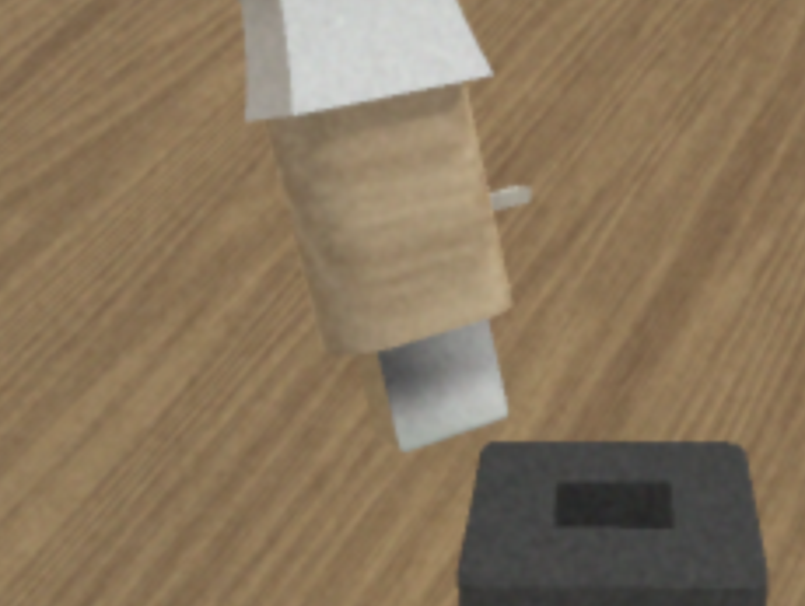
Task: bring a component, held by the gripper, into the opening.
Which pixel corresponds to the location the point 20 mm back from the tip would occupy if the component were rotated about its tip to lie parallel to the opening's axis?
x=426, y=177

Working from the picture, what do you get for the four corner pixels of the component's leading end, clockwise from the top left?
x=379, y=437, x=477, y=404, x=506, y=417, x=403, y=453

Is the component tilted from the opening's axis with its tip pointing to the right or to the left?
right

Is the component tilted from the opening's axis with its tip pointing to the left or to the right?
right

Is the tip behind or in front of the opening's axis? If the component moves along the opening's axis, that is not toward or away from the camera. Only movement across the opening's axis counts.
behind

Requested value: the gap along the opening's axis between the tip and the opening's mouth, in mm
6.6

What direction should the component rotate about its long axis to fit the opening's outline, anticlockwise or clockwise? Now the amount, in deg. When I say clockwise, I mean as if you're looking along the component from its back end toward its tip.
31.1° clockwise

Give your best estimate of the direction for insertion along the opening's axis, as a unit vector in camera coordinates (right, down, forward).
[-0.01, 0.90, 0.43]

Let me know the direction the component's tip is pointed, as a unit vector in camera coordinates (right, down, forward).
[0.18, 0.95, 0.24]

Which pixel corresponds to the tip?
x=442, y=427

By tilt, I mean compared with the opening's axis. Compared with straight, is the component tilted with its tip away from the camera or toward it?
It's tilted with its tip toward the camera.

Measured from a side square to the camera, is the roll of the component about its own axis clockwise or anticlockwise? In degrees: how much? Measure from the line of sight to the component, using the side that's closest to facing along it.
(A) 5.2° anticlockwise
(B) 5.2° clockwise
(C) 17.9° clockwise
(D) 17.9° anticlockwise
D
